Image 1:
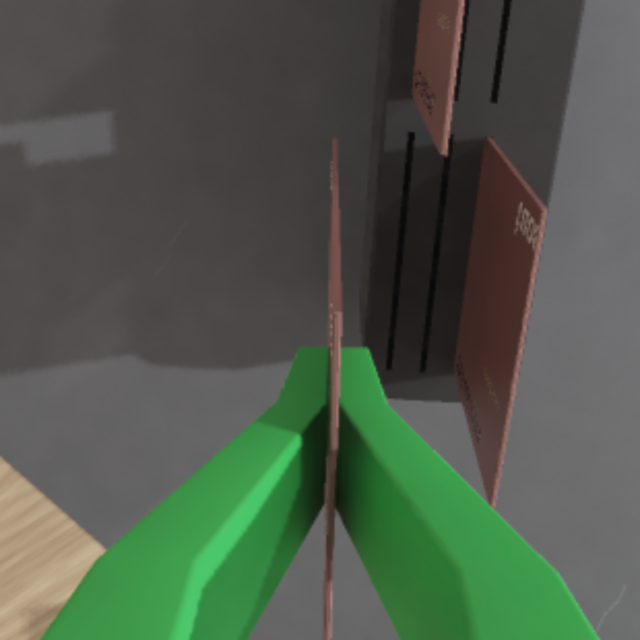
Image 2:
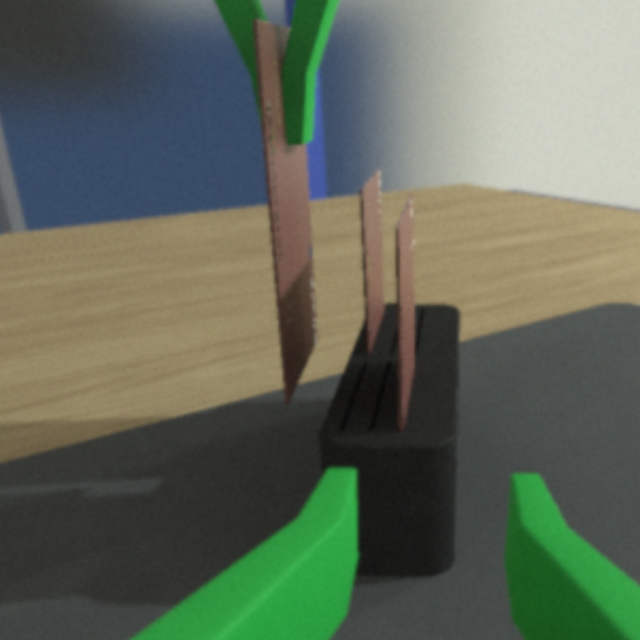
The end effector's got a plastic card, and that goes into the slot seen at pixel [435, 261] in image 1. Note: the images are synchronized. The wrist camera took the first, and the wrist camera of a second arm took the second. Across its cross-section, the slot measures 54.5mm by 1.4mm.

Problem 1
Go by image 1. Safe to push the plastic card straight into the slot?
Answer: No. Shift the plastic card 22.2 mm to the right and 4.3 mm away from the viewer. Then guide it straight in.

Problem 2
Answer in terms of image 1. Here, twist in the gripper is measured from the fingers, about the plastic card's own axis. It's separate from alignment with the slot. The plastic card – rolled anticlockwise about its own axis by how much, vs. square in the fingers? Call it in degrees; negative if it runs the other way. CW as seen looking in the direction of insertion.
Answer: 0
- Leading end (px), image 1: (331, 268)
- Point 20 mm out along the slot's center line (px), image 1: (445, 296)
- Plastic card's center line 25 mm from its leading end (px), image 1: (331, 316)
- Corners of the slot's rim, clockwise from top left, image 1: (446, 138), (453, 138), (425, 369), (419, 368)
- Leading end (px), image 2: (303, 369)
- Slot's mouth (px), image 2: (381, 392)
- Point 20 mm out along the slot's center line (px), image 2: (379, 326)
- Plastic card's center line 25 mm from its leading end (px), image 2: (297, 283)
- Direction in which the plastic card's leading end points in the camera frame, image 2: [-0.01, 0.88, 0.48]
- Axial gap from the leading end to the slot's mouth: 7.1 mm
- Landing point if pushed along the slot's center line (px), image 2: (305, 392)
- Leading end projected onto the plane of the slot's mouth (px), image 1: (331, 257)
